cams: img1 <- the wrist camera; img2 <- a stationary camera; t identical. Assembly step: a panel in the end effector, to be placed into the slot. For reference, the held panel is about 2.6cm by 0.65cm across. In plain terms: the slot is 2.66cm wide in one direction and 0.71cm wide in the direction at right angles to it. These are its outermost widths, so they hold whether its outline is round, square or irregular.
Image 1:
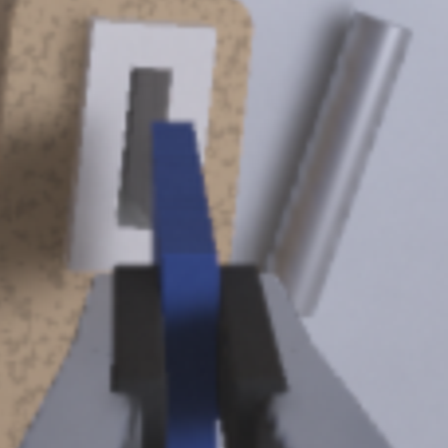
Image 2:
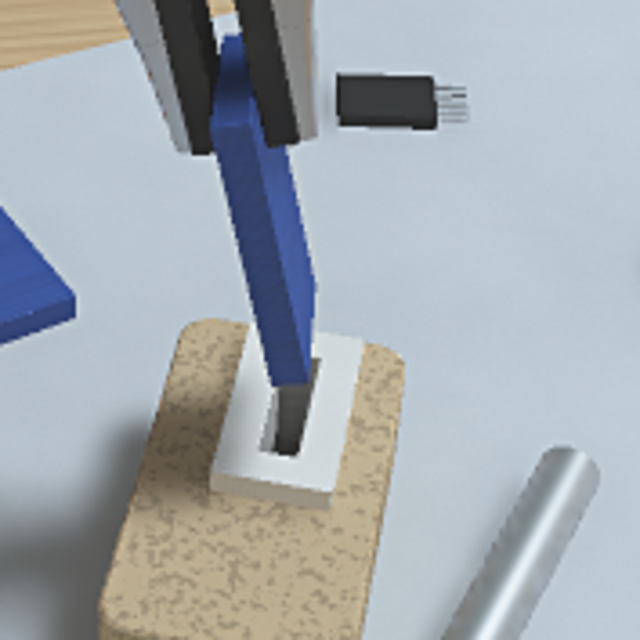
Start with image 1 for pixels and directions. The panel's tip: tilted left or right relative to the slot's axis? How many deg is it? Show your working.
Tip at (172, 205)
50 mm back along its center line: (187, 346)
If it were straight, that would be at (282, 342)
The difference has a component of 91.9 px left
At about 8.02 px/mm, that's 91.9 / 8.02 = 11.5 mm
Its tail end leans asin(11.5 / 50) = 13° that way, so its tip points right
So: right, 13°

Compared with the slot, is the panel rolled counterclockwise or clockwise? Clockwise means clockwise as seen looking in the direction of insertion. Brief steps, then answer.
Across its tip, its midline runs from (151, 205) to (193, 205)
Matched to the slot, that would run from (151, 203) to (193, 207)
So it's rolled about 6° counterclockwise
So: counterclockwise

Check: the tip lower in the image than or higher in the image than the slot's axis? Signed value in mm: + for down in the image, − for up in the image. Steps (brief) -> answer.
Tip at (172, 205), slot at (143, 148)
Gap along the axis ≈ 19.3 mm
Pushed straight in, it lands at (142, 167)
Its miss has a component of 18.7 px down in the image
Scale that way ≈ 6.03 px/mm
Offset = 18.7 / 6.03 = 3.1 mm
So: +3.1

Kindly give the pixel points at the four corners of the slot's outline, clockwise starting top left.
(131, 67), (172, 69), (156, 229), (115, 228)

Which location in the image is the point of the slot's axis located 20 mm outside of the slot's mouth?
(175, 186)

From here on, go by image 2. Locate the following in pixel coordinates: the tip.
(294, 335)

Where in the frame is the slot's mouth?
(289, 403)

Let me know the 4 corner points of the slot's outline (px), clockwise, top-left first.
(282, 352), (320, 358), (297, 457), (258, 450)

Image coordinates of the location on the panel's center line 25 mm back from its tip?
(269, 225)

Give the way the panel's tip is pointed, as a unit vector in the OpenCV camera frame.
[0.26, 0.77, 0.58]

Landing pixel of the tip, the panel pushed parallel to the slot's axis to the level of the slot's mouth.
(287, 414)

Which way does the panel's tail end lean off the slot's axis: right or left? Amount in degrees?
left, 13°

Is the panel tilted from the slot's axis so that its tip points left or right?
right
